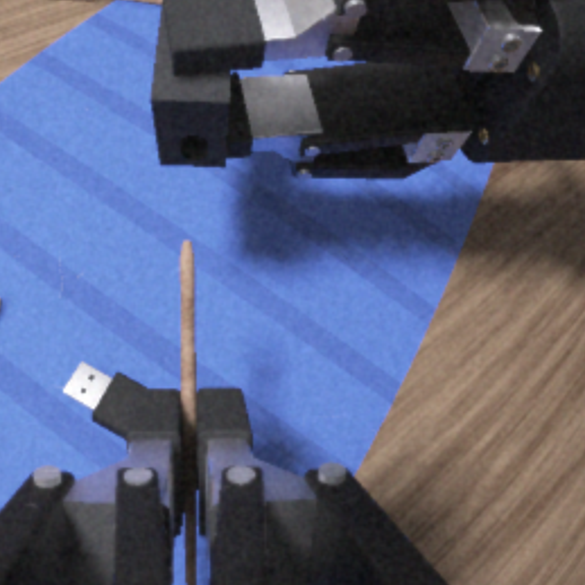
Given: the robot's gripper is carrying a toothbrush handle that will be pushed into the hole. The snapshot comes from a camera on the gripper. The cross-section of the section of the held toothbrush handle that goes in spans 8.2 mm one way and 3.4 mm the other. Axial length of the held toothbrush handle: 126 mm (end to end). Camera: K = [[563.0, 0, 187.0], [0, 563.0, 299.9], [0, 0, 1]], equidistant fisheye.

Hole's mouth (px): [194, 148]
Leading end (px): [187, 243]
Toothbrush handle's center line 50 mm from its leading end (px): [189, 461]
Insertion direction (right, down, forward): [0.06, -0.96, 0.28]
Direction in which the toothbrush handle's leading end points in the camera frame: [-0.01, -0.99, 0.16]
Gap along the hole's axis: 28.4 mm
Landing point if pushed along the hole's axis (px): [193, 141]
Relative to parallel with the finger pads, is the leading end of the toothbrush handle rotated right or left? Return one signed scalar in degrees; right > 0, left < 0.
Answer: 0.0
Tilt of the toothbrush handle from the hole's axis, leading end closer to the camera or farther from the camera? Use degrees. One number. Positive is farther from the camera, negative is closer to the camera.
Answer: -6.9
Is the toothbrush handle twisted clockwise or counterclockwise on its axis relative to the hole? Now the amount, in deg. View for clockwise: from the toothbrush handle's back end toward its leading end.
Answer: Can't tell exactly from this view: probably between 25.0° clockwise and 5.0° counterclockwise. I'd look again from closer, or from another side.
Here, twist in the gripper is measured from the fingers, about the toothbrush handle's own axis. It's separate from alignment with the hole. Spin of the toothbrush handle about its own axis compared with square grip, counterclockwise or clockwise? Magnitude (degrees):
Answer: Hard to tell from this view: somewhere between 25.0° clockwise and 5.0° counterclockwise. A closer look or another angle would help.
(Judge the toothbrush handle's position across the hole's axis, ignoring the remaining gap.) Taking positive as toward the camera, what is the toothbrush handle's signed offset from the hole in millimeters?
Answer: +3.5 mm
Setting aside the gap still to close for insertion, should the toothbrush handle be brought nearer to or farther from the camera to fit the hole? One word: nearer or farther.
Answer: farther
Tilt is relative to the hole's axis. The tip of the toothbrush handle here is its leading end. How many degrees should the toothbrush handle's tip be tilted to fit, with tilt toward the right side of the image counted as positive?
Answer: 4.2°
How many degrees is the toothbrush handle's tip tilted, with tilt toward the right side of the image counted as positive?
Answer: -4.2°
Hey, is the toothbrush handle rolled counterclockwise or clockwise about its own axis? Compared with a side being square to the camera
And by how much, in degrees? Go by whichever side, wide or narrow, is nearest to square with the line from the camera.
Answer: Hard to tell from this view: somewhere between 17.0° clockwise and 14.0° counterclockwise. I'd look again from closer, or from another side.
